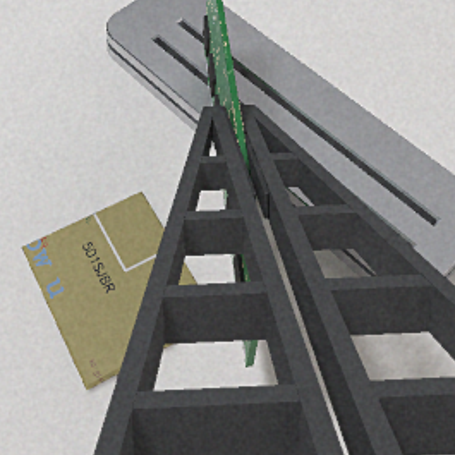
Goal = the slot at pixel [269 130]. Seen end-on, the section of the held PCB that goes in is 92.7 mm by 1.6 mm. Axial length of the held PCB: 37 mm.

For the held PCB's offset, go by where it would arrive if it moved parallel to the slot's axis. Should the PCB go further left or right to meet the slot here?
right
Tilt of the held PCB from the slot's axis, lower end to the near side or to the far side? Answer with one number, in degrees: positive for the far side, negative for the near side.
0
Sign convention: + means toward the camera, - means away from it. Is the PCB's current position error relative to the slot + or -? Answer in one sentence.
The error is +.
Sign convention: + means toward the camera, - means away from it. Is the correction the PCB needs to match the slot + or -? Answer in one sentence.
The correction is -.
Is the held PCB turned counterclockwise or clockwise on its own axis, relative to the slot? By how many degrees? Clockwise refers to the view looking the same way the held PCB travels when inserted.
clockwise, 39°
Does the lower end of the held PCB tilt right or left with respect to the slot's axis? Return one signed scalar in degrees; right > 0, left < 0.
0
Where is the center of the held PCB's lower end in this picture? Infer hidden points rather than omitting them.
[224, 182]
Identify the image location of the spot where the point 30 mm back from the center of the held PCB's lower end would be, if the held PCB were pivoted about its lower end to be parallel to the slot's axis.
[231, 111]
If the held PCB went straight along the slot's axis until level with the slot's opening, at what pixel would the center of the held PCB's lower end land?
[223, 187]
